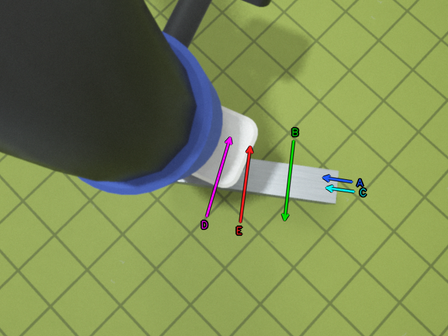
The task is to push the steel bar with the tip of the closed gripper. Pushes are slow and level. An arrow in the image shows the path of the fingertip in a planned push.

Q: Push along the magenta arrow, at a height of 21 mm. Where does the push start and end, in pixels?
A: From (206, 216) to (230, 138)

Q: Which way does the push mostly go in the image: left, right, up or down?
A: up

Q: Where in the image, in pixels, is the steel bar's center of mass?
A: (250, 176)

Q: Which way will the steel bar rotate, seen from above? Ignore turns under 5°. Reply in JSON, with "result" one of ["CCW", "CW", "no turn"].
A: {"result": "CW"}
